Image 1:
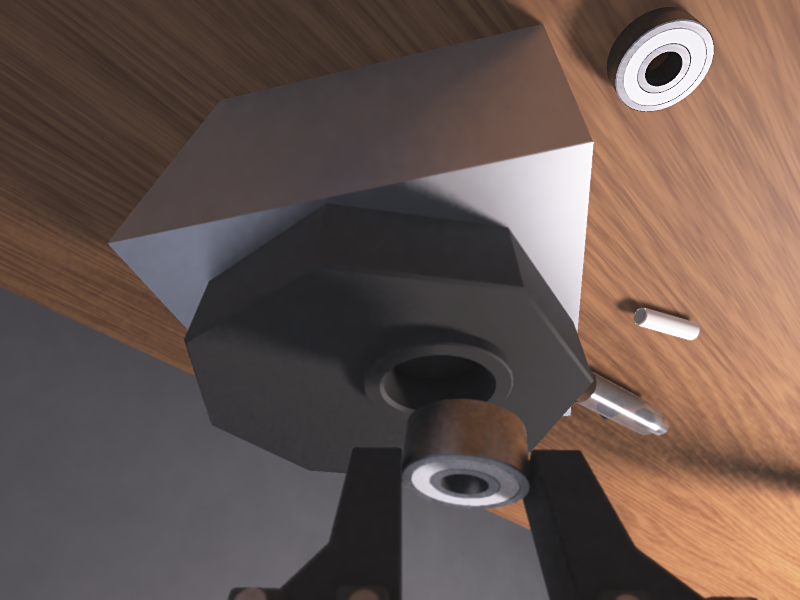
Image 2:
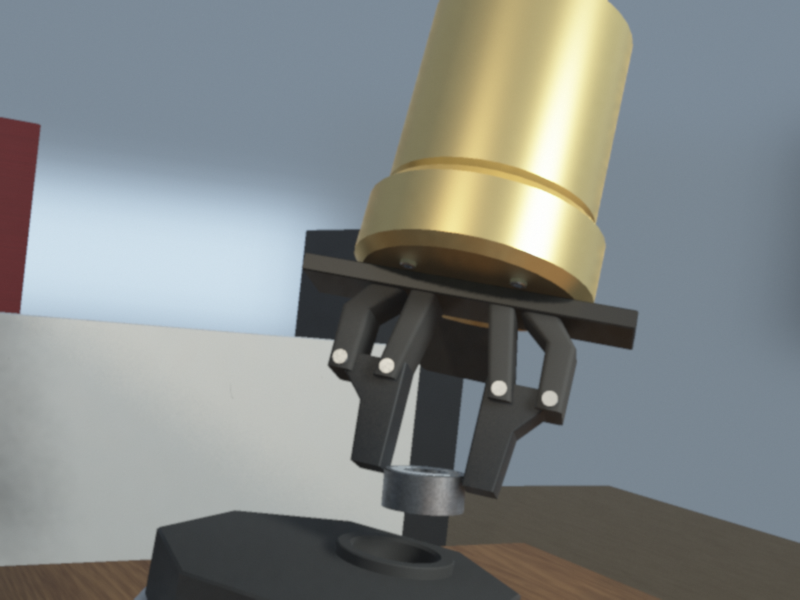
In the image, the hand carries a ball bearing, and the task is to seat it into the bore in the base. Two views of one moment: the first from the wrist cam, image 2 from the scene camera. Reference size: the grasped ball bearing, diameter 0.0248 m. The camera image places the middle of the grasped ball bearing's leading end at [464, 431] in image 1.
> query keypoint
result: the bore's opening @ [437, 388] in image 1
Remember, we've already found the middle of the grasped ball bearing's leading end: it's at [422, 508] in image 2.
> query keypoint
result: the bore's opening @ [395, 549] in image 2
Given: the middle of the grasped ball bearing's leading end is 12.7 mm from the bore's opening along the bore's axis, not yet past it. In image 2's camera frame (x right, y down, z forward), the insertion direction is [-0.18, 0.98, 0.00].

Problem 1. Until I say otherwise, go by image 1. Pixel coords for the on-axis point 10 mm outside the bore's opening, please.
[439, 428]
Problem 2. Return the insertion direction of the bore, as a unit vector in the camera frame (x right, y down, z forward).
[0.02, -0.73, 0.69]
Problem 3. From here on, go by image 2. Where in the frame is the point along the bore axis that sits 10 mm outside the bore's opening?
[401, 515]
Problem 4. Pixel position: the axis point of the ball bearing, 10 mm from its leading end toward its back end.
[425, 474]
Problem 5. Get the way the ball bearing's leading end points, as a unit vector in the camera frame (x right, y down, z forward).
[-0.09, 0.99, -0.06]
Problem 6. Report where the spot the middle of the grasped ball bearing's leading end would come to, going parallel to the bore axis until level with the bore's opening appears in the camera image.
[414, 550]
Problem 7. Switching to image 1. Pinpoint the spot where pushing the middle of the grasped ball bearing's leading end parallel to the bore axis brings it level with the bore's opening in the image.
[459, 379]
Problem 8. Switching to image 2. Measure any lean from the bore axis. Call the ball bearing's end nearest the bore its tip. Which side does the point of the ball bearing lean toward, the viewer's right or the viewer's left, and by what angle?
The viewer's right, 6°
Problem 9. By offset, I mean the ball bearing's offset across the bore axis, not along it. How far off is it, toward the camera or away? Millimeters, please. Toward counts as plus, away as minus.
-3.1 mm
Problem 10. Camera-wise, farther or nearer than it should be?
Farther
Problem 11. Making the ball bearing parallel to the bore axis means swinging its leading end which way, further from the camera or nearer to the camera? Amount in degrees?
Further, 3 deg
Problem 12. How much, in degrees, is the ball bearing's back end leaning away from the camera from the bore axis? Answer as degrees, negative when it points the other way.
3
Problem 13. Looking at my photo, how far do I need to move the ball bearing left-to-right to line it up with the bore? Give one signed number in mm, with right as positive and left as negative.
-5.5 mm
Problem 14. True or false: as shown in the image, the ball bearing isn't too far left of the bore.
True
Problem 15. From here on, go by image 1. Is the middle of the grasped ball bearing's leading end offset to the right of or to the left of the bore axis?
Right
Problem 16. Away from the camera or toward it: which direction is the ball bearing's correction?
Away from the camera.
